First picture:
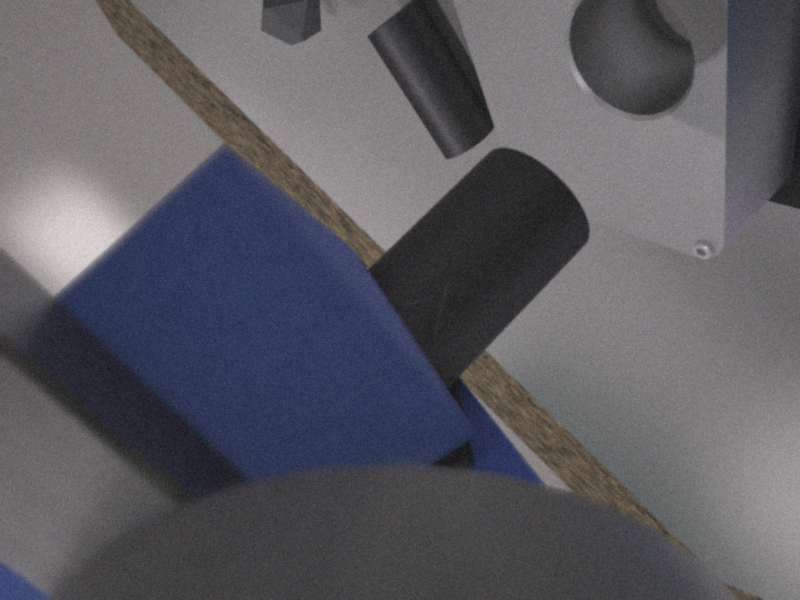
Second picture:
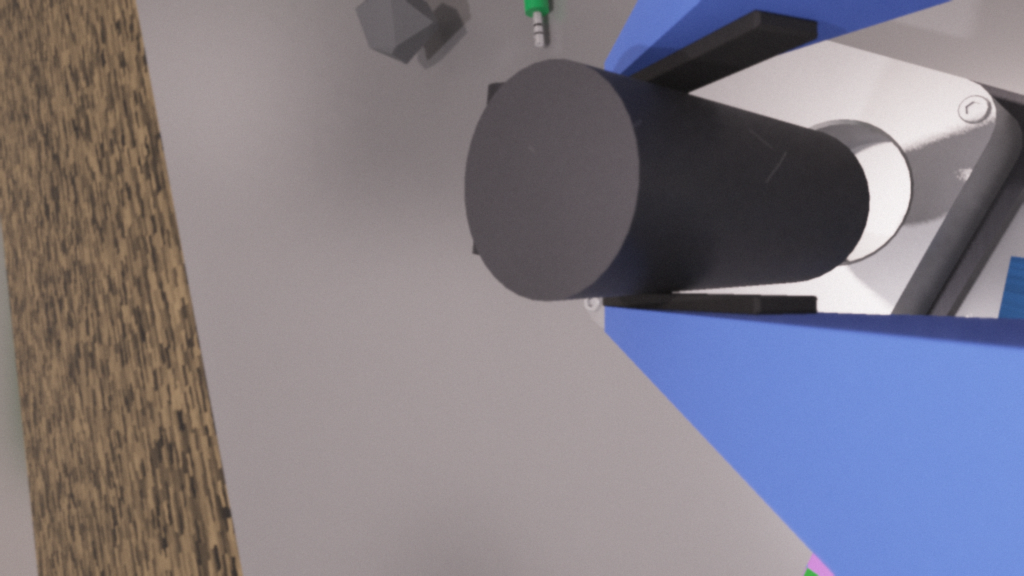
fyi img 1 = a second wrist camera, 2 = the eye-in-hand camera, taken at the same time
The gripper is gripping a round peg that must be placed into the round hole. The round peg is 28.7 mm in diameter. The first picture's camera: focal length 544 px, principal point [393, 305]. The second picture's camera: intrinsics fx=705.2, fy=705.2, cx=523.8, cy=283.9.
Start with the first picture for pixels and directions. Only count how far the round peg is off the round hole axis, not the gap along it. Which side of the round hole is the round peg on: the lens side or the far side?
the lens side

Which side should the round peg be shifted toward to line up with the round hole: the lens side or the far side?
the far side

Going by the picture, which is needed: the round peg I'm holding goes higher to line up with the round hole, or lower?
higher

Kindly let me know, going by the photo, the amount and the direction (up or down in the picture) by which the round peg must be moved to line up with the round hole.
Up, 9.9 mm

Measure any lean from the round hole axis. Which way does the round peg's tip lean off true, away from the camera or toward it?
Toward
